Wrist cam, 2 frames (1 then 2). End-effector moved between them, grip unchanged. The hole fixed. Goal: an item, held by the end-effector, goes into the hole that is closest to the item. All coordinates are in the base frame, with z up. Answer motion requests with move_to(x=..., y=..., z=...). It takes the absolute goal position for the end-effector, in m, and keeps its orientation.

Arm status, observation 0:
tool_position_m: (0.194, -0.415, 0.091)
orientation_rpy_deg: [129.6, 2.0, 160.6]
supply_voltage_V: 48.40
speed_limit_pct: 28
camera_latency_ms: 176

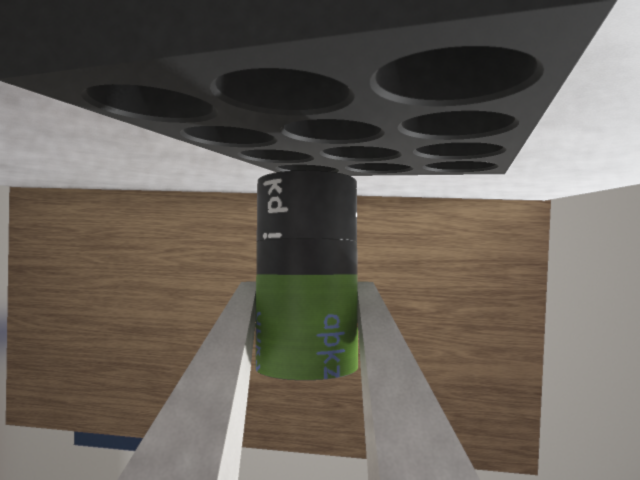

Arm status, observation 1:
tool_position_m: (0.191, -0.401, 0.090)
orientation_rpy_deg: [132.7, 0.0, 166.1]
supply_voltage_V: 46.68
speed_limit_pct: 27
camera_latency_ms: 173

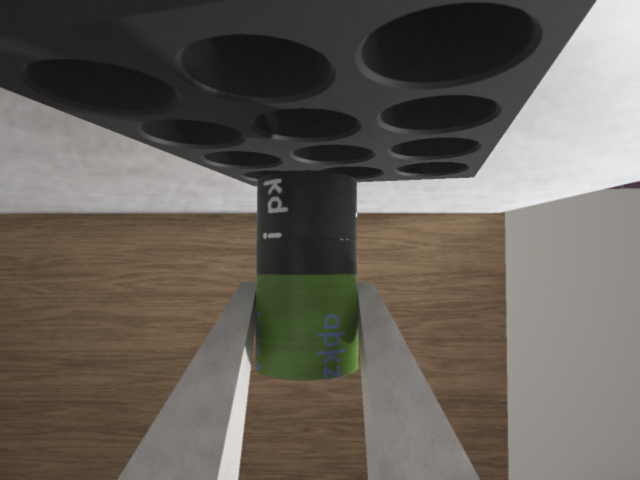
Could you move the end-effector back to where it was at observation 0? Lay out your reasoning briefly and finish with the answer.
Now at (0.191, -0.401, 0.090)
Move by (0.003, -0.014, 0.001)
x: 0.191 + 0.003 = 0.194
y: -0.401 - 0.014 = -0.415
z: 0.090 + 0.001 = 0.091
So: move_to(x=0.194, y=-0.415, z=0.091)

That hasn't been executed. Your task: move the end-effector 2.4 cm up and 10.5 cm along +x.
move_to(x=0.296, y=-0.401, z=0.114)
